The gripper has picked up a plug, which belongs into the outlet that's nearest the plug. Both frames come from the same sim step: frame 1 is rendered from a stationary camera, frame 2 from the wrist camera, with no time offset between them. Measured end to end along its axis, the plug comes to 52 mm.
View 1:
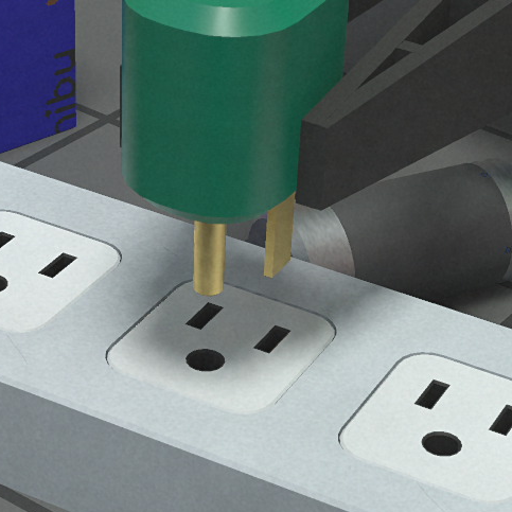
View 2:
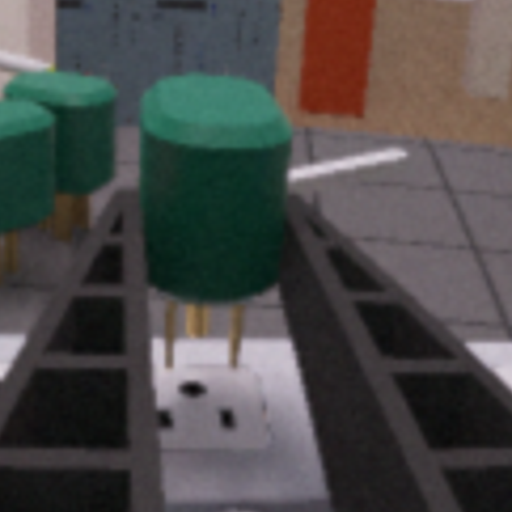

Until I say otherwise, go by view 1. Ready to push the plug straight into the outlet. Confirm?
Yes. It's lined up and straight, so guide it straight in.
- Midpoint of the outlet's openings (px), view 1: (223, 342)
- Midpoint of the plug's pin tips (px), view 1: (226, 272)
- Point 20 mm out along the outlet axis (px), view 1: (228, 237)
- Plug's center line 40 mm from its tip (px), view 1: (236, 39)
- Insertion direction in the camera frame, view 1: [-0.08, 0.81, 0.58]
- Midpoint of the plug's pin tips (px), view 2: (198, 349)
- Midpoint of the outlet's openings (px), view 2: (194, 404)
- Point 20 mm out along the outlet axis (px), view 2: (200, 320)
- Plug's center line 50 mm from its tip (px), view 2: (215, 108)
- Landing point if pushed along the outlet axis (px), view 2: (194, 404)
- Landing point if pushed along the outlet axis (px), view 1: (223, 342)
